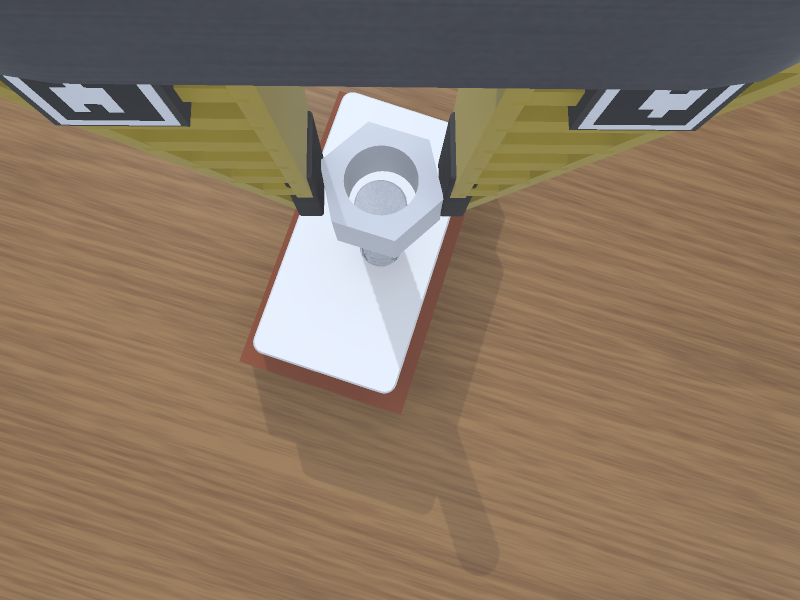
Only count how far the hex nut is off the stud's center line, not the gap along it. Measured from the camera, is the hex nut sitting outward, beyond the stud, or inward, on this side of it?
Inward
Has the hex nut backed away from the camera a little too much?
No
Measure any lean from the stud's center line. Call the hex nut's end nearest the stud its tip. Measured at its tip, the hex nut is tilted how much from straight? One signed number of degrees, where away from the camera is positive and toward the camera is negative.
-4°
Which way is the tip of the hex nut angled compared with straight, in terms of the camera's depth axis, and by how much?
Toward the camera, 4°
